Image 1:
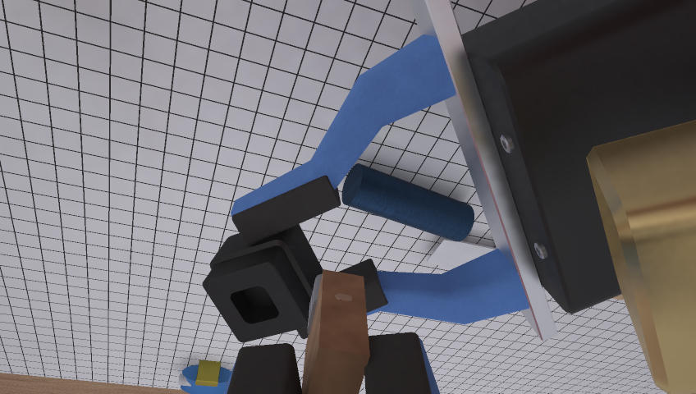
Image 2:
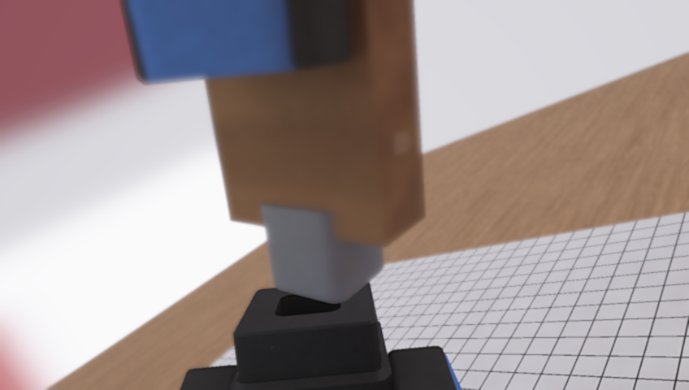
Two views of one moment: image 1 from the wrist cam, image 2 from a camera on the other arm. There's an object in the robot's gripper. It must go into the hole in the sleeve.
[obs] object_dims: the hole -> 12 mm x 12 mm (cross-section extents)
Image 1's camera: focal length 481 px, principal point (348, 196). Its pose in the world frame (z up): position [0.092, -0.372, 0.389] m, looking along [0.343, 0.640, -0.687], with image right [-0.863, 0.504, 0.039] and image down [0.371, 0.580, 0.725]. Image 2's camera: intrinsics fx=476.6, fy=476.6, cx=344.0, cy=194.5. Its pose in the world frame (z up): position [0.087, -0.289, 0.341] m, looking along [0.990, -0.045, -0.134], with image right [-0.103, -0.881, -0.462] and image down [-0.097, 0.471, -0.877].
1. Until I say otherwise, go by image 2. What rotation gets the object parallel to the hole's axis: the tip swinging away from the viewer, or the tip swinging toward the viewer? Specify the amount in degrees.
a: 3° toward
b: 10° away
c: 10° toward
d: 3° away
c
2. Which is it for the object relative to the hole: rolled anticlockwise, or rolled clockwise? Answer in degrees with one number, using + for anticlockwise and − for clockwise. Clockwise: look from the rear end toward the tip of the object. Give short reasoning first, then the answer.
Across its tip, its midline runs from (297, 270) to (365, 284)
Matched to the hole, that would run from (288, 281) to (371, 272)
So it's rolled about 36° clockwise
Final answer: -36
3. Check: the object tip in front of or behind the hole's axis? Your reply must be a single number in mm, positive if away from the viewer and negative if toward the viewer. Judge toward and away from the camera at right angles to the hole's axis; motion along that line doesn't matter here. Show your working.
Image 2: tip at (329, 277), hole at (309, 302)
Image 1: tip at (334, 293), hole at (254, 305)
Let g be the gap along the axis, d the offset away from image 2's camera, and s the offset to the right in image 2
s ≈ 3.4 mm
In image 2 it looks 2.7 mm out along the axis: 0.95 g + 0.32 d - 0.01 s = 2.7
In image 1 it looks 15.9 mm across the axis (right is positive): -0.6 d - 0.8 s = 15.9
Solving: g = 13.3 mm, d = -31.0 mm
Final answer: -31.0
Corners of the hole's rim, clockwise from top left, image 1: (227, 294), (262, 284), (281, 316), (246, 325)
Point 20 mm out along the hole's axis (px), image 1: (229, 356)
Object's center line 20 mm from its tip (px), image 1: (332, 351)
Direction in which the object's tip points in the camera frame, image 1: [-0.01, -0.40, 0.92]
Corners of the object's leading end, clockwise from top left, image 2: (271, 287), (321, 254), (386, 267), (340, 305)
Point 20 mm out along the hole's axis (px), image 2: (297, 197)
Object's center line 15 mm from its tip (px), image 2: (315, 155)
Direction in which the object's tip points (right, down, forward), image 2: [0.10, 0.95, 0.28]
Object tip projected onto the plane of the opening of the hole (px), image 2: (340, 383)
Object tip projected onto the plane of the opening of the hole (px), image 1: (342, 261)
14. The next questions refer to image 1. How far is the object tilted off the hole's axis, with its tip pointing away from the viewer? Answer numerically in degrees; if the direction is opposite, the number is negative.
+7
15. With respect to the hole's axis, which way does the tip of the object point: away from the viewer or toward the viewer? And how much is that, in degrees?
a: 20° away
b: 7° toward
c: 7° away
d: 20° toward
c
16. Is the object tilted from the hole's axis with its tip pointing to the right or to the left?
Left
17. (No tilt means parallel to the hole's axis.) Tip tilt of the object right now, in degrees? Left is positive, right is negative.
+7°
